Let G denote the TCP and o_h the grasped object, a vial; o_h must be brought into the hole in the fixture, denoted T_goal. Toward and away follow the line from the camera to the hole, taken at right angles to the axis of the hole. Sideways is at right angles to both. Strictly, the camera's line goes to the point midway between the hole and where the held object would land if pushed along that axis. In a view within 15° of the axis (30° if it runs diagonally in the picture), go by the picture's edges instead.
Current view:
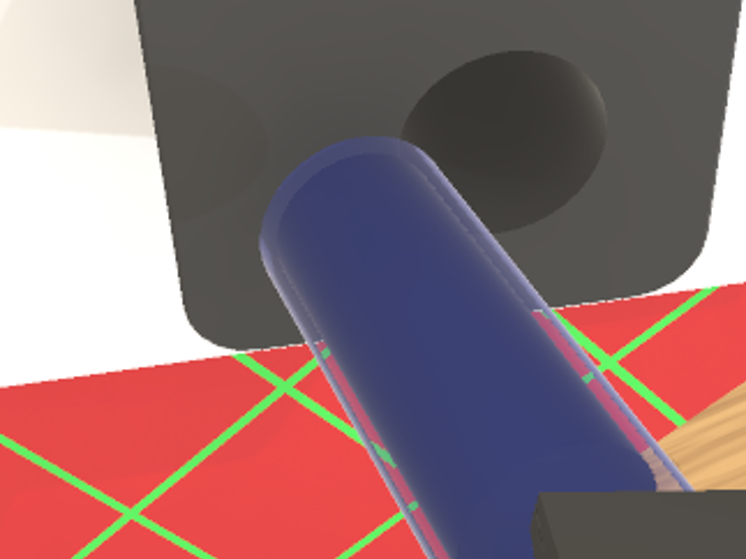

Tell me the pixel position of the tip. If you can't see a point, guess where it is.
[350, 220]

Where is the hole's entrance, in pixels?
[501, 146]

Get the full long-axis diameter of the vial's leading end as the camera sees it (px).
179

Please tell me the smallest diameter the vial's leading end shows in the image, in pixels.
138

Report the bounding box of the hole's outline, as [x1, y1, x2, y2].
[397, 50, 606, 233]

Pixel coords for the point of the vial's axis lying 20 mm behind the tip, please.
[419, 322]

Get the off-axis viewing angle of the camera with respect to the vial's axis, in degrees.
38

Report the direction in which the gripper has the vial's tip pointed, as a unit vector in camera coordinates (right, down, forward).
[-0.28, -0.62, 0.73]

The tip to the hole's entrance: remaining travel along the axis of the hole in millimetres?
10.7 mm

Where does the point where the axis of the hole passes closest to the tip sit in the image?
[523, 198]

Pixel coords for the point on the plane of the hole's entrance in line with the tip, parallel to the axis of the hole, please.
[337, 167]

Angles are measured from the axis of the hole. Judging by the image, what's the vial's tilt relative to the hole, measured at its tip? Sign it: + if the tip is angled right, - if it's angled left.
-11°
